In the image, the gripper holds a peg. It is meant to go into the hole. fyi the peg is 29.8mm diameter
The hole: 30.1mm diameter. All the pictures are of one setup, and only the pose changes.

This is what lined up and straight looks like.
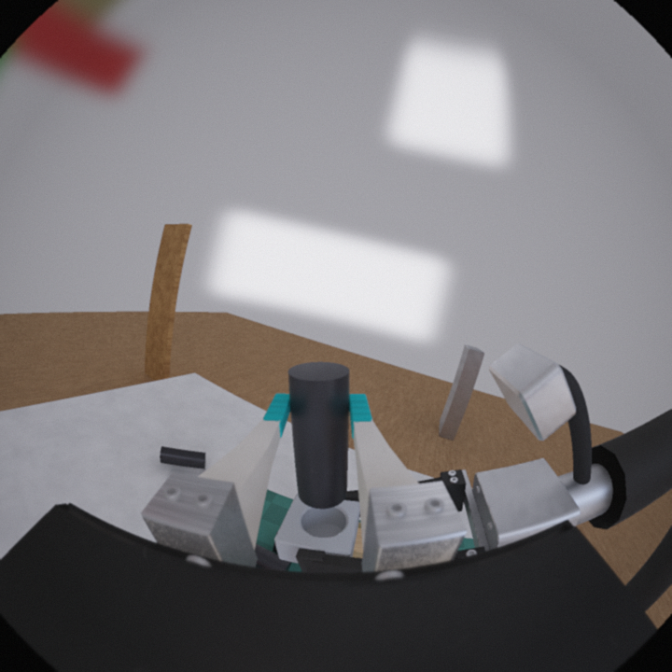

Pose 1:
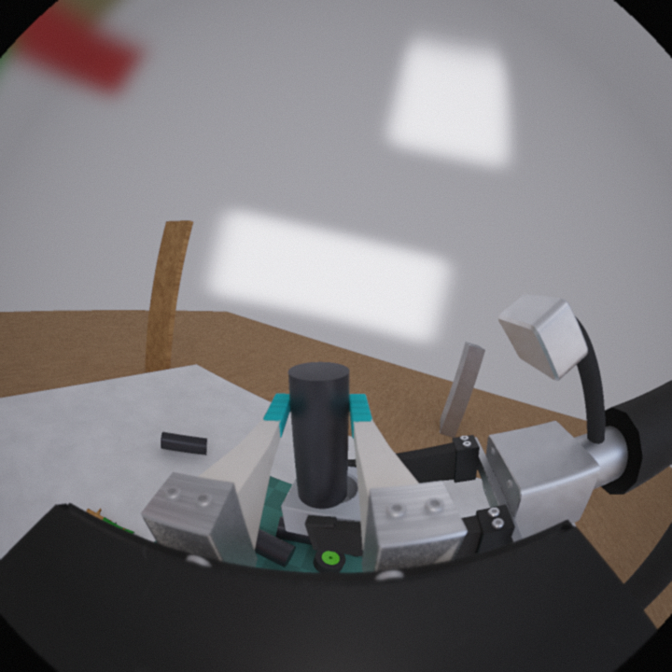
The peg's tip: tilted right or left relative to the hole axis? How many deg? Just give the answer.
0°
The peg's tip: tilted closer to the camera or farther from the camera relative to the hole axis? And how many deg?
0°
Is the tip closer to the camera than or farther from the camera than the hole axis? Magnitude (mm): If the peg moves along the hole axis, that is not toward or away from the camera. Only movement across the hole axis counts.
Closer, 6 mm
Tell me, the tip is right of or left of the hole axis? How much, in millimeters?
Left, 7 mm
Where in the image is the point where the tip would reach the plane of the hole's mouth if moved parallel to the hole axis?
x=322, y=492
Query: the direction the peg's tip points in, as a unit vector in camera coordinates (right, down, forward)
[0.00, 0.98, 0.18]

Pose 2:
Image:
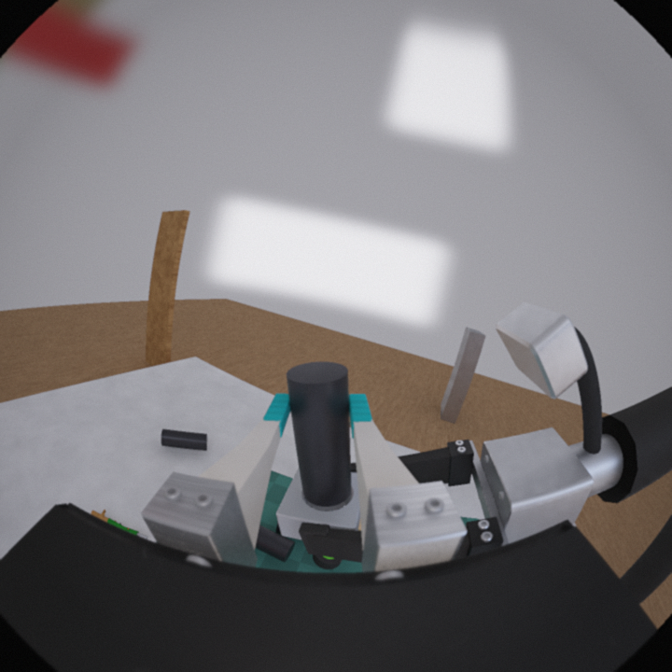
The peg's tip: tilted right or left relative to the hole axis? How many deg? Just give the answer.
Right, 2°
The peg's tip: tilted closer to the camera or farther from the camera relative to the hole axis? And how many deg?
Closer, 1°
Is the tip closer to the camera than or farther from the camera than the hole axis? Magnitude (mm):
Closer, 3 mm
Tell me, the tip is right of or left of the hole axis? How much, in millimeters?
0 mm
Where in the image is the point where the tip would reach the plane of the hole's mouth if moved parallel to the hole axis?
x=327, y=495
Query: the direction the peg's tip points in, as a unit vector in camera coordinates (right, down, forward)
[0.05, 0.97, 0.23]

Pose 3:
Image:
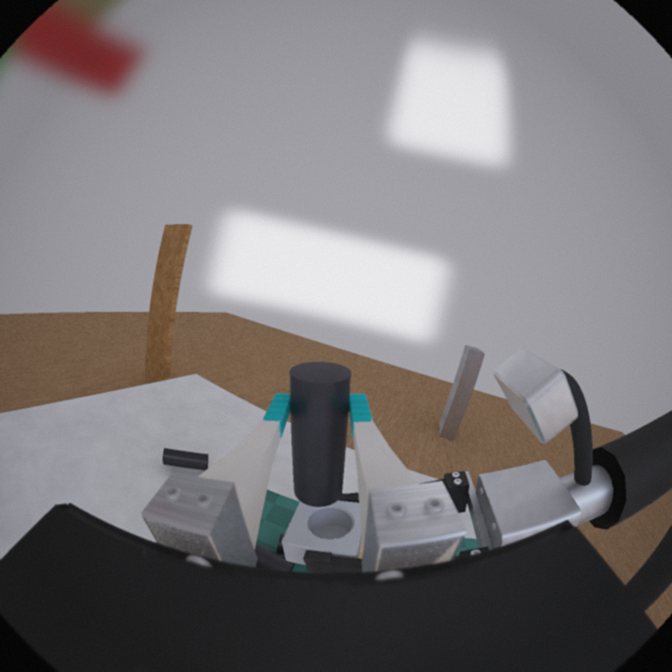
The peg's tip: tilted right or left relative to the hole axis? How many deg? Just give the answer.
Left, 2°
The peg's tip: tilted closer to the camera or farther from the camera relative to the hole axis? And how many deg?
Farther, 2°
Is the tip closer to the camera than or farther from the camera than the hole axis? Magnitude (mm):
Farther, 2 mm
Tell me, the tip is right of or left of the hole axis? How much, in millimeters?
Left, 7 mm
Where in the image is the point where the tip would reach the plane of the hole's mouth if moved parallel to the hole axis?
x=319, y=520
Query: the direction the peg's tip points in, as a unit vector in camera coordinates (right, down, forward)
[-0.04, 0.97, 0.22]

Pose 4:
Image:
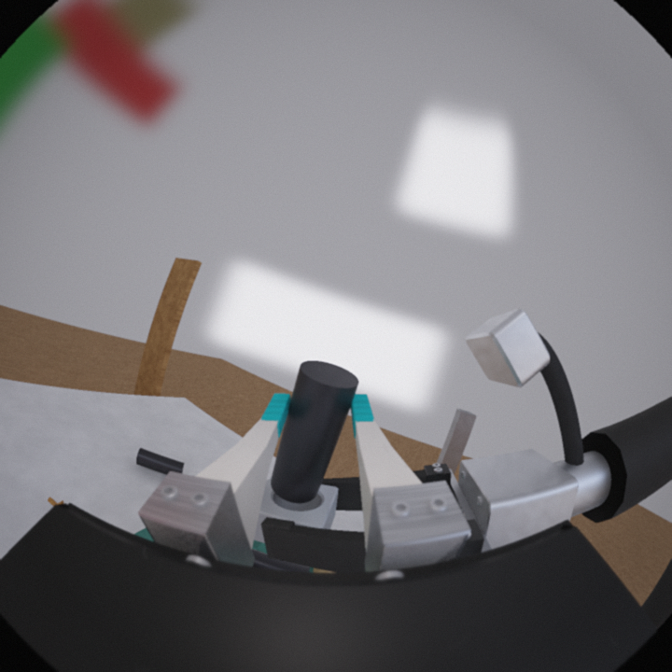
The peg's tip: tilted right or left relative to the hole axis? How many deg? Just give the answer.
Left, 10°
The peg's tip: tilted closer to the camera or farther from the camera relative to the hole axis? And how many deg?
Farther, 17°
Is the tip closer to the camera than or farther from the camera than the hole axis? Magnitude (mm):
Farther, 3 mm
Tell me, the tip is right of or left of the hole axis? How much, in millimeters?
Left, 2 mm
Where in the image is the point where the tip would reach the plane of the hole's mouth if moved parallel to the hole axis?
x=294, y=493
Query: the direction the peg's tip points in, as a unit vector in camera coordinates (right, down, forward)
[-0.28, 0.93, 0.22]

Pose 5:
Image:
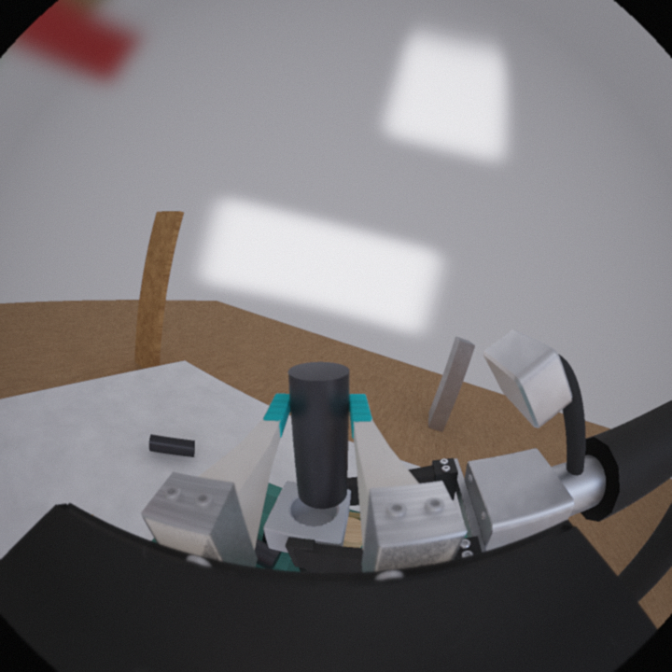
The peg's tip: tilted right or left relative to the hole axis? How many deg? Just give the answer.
Right, 1°
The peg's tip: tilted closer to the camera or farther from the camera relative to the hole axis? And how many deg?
Closer, 2°
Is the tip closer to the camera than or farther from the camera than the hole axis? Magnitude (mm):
Closer, 2 mm
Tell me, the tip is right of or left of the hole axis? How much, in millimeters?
Right, 6 mm
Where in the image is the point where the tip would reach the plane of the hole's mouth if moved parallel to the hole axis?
x=322, y=509
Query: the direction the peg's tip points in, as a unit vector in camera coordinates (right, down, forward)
[0.00, 0.98, 0.18]

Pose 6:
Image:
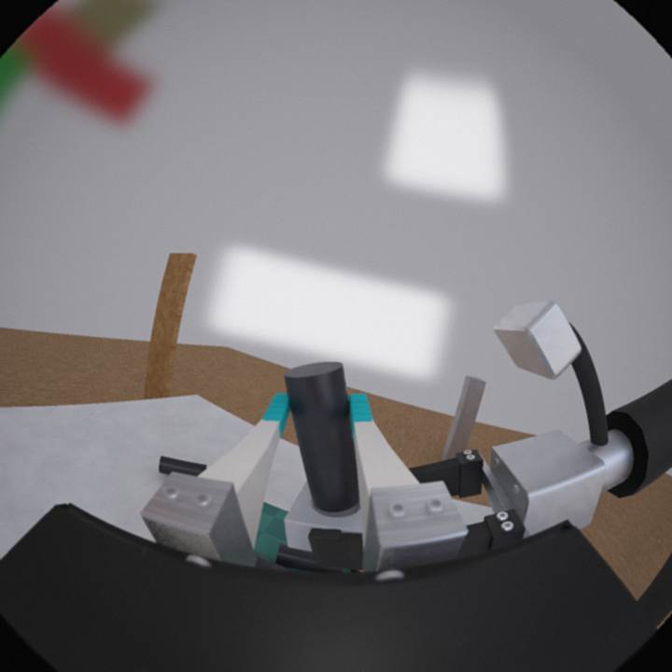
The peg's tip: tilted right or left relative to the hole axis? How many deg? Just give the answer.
Right, 9°
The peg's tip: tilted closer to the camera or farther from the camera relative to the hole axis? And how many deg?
Farther, 3°
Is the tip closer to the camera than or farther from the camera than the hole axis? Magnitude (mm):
Closer, 4 mm
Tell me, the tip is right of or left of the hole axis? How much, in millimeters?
0 mm
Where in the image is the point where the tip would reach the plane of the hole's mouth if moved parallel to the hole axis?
x=337, y=505
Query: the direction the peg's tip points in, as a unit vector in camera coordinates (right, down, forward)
[0.15, 0.98, 0.10]

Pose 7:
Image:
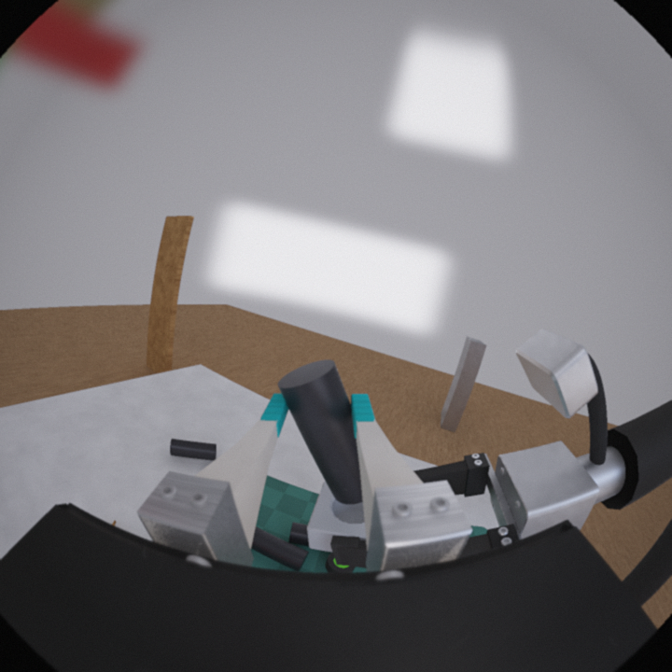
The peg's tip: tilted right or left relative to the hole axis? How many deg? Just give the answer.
Right, 20°
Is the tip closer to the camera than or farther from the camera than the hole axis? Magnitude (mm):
Closer, 4 mm
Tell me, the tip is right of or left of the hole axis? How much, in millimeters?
0 mm
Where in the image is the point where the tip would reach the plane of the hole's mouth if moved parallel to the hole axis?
x=354, y=509
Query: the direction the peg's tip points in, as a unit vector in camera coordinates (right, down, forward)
[0.34, 0.92, 0.20]
